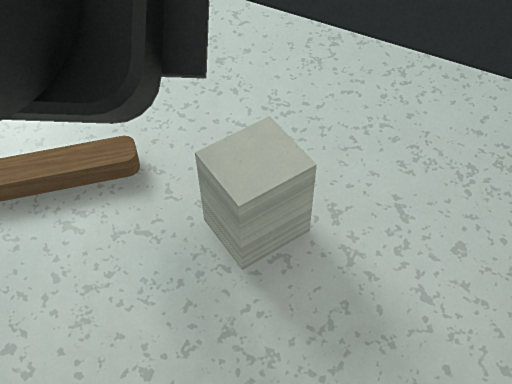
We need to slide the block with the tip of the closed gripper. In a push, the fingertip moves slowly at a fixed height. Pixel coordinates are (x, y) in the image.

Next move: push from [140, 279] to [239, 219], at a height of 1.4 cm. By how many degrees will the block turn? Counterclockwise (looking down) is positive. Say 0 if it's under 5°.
0
